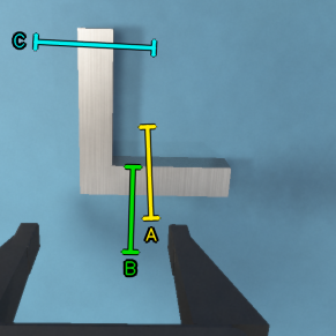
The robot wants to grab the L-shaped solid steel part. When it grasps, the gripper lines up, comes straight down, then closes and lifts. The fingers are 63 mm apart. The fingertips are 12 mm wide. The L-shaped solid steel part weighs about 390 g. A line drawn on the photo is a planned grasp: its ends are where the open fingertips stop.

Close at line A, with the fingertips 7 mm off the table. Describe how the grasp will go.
It's held firmly, and lifts cleanly.
